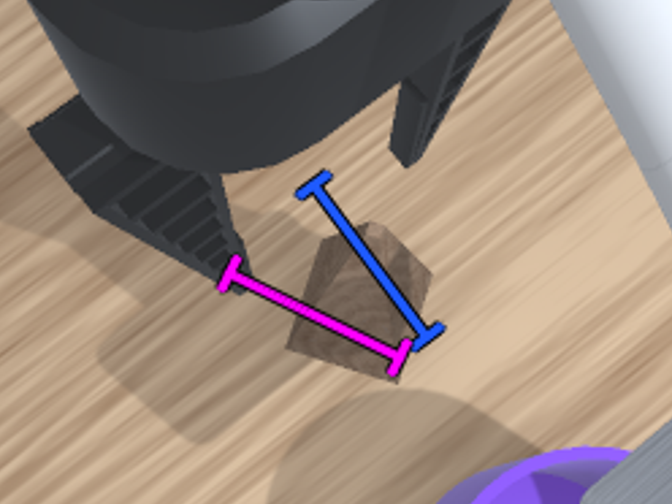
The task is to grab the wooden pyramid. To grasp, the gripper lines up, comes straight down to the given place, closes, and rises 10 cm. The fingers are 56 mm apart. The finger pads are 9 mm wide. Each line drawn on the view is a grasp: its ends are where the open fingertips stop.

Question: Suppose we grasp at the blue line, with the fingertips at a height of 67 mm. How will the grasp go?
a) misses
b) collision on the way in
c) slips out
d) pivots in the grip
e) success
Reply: e
